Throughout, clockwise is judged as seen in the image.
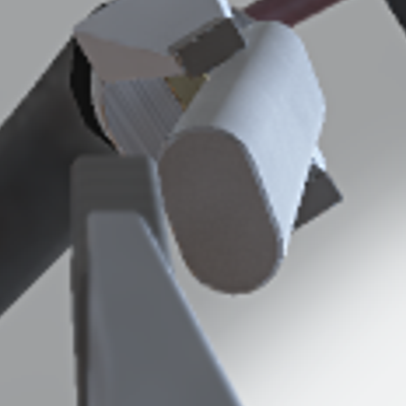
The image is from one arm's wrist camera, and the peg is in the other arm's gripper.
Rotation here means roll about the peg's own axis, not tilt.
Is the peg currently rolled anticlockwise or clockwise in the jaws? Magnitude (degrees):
Clockwise, 11 degrees
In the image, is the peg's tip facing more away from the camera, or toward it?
Toward
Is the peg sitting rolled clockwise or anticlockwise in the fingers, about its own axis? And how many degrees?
Clockwise, 11 degrees
